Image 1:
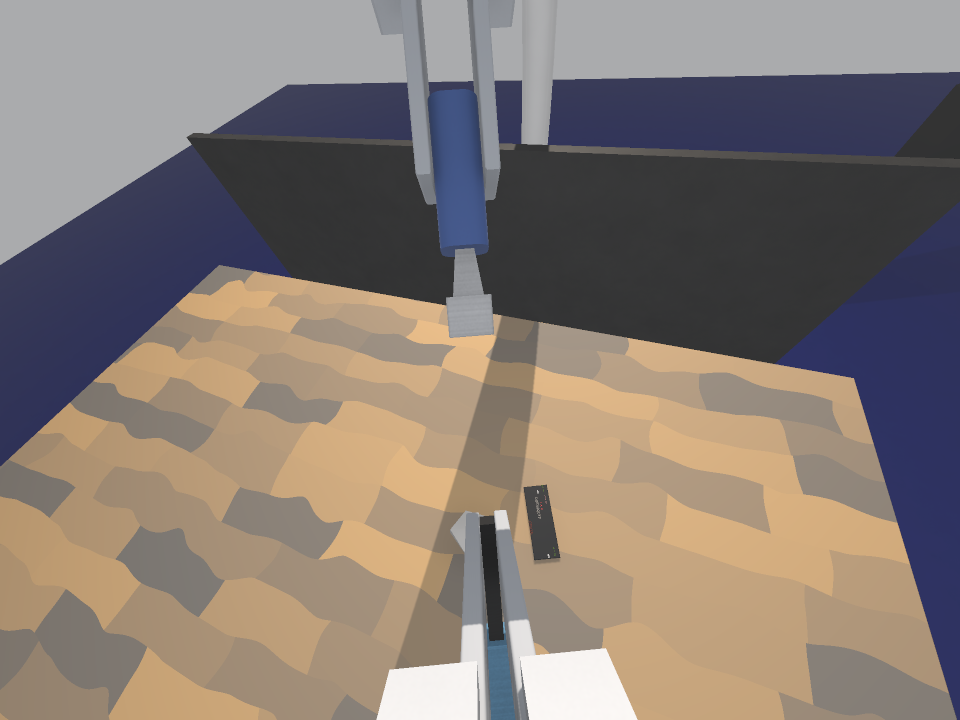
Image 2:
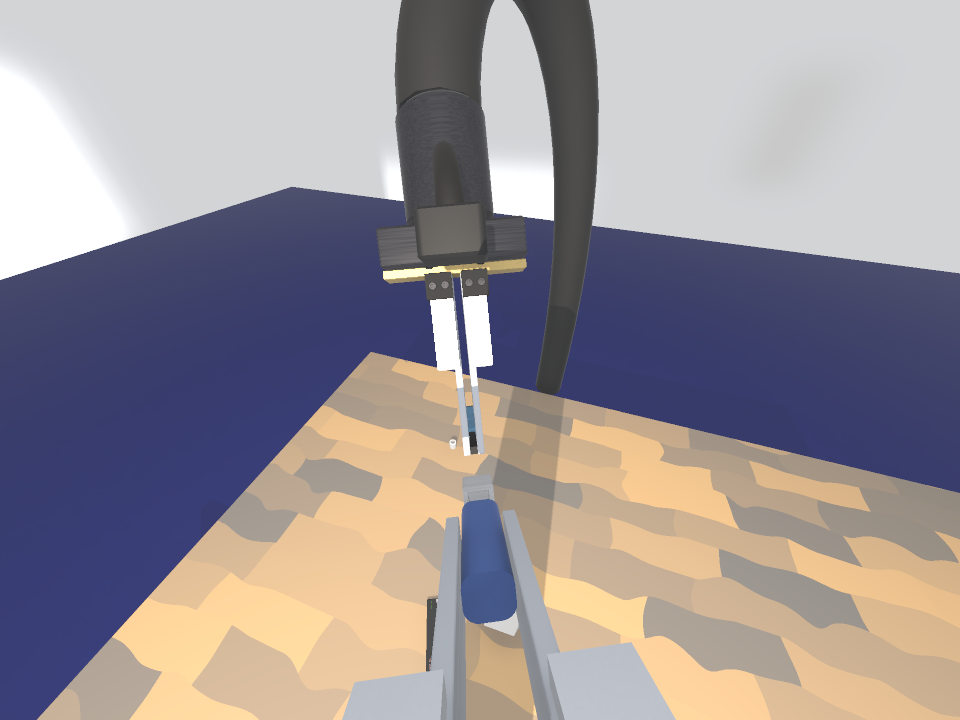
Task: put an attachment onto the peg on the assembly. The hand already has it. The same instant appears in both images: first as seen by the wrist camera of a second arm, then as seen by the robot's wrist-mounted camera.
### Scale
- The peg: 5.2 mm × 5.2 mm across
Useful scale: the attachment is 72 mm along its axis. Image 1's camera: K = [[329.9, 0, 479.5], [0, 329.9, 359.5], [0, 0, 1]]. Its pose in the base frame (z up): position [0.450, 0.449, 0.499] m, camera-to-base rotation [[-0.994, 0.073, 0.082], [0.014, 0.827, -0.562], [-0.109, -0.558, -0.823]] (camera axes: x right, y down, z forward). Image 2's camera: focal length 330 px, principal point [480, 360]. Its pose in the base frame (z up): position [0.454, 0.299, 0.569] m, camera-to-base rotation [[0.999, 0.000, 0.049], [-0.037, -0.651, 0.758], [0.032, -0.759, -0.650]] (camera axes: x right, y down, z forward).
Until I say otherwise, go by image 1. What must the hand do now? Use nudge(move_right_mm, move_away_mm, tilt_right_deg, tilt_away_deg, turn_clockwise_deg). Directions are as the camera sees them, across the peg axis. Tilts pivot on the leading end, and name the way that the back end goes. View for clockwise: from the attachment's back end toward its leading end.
nudge(0.0, 0.0, 0, 0, 0)
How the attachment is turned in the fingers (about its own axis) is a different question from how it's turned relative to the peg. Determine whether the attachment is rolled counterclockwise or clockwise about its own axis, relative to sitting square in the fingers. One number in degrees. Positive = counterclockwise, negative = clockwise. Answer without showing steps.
0
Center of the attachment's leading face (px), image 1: [471, 336]
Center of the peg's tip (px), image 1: [486, 520]
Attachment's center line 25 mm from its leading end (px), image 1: [465, 258]
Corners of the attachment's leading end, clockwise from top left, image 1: [449, 338], [451, 337], [491, 334], [494, 334]
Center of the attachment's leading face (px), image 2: [478, 489]
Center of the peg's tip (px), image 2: [474, 450]
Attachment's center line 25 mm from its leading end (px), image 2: [480, 514]
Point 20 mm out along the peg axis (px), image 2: [475, 460]
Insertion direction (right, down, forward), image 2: [-0.05, -0.03, 1.00]
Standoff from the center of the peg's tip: 63.5 mm
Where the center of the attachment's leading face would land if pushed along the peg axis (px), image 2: [474, 450]
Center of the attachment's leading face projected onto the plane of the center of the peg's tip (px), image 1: [486, 520]
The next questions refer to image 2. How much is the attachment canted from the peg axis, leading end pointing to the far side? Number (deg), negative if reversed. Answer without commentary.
0
